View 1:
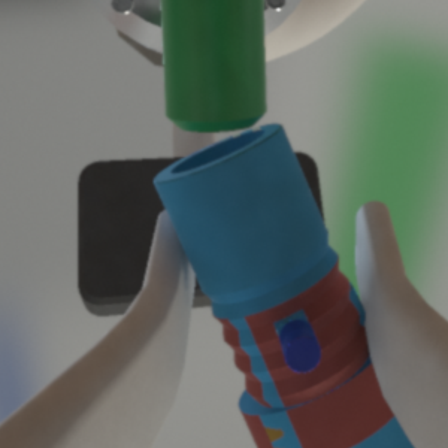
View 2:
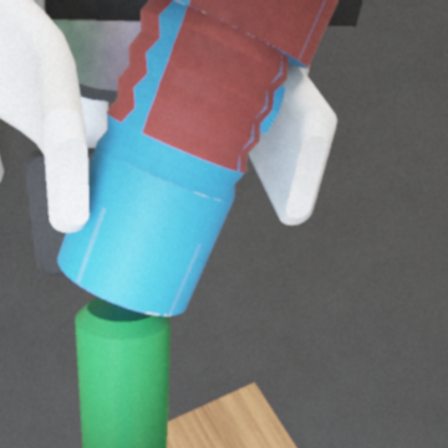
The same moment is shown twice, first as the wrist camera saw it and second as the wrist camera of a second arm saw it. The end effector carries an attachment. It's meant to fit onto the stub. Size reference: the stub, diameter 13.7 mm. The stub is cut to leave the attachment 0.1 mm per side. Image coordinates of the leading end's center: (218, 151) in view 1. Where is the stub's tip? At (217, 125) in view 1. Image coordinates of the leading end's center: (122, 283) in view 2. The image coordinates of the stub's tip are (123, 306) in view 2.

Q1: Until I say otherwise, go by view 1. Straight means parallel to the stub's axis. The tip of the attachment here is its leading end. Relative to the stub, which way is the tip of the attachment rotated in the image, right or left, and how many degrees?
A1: Left, 21.2 degrees
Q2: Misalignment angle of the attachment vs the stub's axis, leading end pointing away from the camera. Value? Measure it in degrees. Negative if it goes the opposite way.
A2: 3.3
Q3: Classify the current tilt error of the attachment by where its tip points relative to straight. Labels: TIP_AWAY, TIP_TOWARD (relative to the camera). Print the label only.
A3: TIP_AWAY
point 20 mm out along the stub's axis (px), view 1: (221, 267)
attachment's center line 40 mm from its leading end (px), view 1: (329, 406)
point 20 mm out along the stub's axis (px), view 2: (120, 162)
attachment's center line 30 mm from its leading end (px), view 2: (208, 62)
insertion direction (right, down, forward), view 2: [-0.03, 0.86, 0.51]
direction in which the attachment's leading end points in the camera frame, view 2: [-0.38, 0.84, 0.39]
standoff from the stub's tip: 3.5 mm
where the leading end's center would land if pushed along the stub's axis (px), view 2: (123, 306)
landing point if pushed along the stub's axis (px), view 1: (217, 125)
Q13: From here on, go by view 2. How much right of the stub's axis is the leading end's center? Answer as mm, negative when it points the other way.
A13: 0.0
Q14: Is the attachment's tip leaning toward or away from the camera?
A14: It's leaning toward the camera.
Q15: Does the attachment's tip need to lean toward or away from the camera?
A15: It needs to lean away from the camera.
